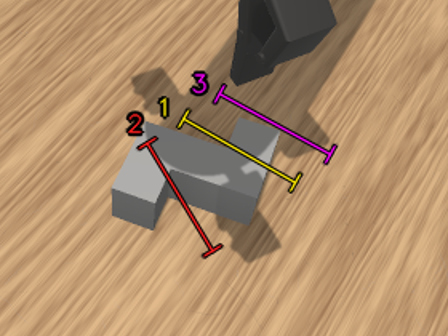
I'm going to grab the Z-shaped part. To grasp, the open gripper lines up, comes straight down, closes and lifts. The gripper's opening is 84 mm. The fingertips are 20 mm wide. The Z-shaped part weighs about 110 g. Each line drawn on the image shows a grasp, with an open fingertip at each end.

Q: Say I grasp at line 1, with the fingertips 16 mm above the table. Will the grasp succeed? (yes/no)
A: yes
